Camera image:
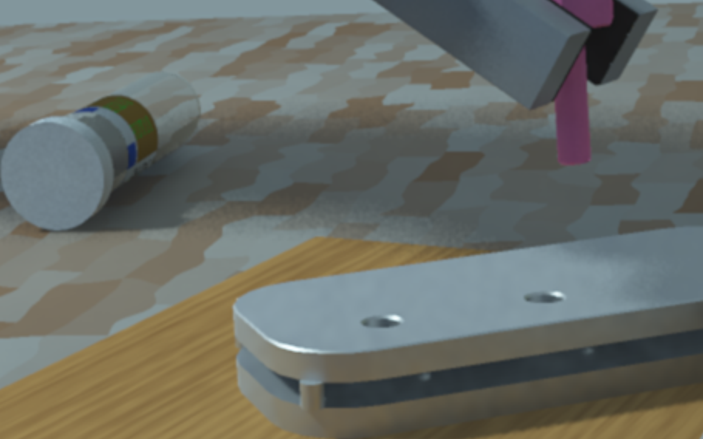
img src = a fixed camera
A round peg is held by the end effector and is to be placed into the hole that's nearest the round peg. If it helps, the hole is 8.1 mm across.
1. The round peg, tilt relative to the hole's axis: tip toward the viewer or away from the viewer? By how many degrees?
toward, 1°

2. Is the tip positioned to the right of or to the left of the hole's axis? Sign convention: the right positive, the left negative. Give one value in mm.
6

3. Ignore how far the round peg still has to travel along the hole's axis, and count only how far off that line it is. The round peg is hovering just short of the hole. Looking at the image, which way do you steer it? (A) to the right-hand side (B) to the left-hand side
B

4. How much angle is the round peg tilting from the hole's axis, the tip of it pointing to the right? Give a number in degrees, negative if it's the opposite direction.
3

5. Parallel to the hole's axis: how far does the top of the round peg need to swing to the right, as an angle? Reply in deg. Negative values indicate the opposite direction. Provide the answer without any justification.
3

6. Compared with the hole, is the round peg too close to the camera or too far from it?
Too close

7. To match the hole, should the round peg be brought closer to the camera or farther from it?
Farther
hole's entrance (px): (544, 297)
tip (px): (574, 162)
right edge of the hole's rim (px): (563, 297)
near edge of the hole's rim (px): (544, 302)
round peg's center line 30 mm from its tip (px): (566, 17)
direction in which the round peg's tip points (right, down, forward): [0.12, 0.95, 0.30]
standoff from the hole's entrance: 30 mm
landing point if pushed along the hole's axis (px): (574, 300)
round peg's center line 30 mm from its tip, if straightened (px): (574, 17)
